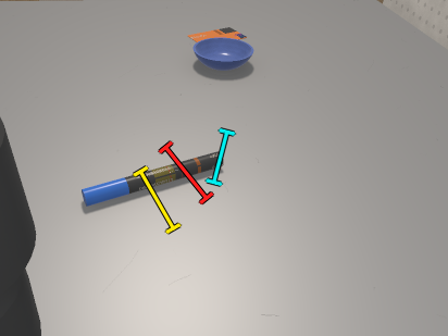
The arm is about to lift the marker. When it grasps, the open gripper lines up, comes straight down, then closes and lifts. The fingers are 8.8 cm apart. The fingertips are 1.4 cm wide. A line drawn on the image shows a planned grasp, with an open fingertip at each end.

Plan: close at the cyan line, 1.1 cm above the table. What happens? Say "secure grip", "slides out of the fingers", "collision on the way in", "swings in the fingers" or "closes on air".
slides out of the fingers
